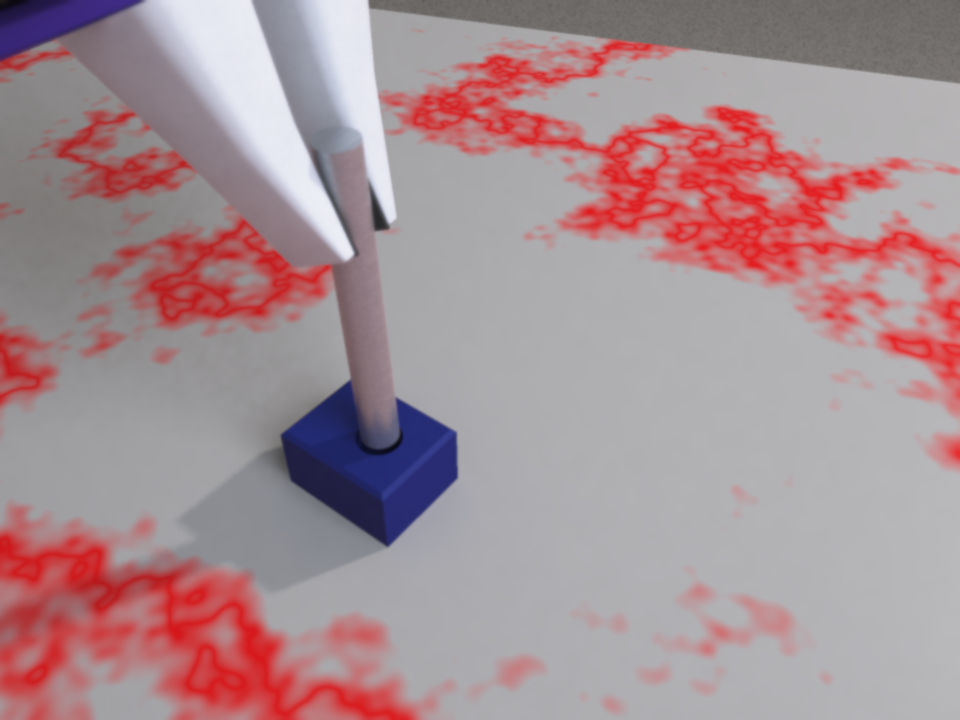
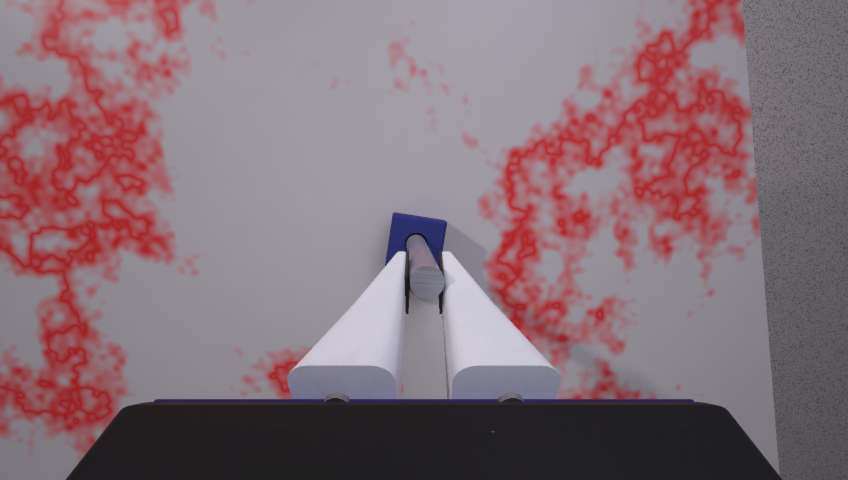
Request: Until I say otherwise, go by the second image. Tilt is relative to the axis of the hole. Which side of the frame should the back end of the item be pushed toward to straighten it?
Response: Left
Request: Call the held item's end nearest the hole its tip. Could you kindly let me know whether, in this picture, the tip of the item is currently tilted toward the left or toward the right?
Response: The tip is tilted toward the left.
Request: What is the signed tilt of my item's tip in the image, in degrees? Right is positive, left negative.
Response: -1.9°
